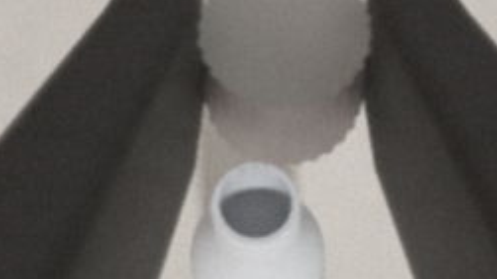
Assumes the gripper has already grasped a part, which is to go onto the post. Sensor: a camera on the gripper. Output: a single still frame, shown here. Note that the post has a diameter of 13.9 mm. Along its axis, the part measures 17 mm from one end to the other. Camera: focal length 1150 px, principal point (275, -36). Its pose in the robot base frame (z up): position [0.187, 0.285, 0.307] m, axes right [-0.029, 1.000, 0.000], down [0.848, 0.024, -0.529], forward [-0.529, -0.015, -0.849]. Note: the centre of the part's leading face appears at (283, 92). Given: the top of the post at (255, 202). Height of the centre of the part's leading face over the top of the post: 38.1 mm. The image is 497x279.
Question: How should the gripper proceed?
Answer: Shift the part 4.1 mm left and 0.5 mm toward the camera. Then push it straight on.
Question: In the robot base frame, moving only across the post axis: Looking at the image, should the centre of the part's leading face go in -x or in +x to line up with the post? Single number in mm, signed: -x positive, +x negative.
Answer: -0.7
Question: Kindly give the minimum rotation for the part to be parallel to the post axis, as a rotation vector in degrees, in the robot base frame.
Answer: [0, 0, 0]
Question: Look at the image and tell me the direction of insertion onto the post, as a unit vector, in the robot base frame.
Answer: [0.00, 0.00, -1.00]
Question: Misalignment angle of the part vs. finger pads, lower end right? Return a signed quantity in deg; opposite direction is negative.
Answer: 0.0
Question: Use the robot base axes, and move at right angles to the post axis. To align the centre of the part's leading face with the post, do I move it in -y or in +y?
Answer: -y
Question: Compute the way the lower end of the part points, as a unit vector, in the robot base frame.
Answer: [0.00, 0.00, -1.00]
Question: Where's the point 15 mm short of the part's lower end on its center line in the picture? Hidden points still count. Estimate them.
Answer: (284, 36)
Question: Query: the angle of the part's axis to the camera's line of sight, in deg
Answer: 25.6°
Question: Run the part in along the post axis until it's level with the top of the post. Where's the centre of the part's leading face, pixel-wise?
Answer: (282, 199)
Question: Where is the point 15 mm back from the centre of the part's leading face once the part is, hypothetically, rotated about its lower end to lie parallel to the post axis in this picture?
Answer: (284, 36)
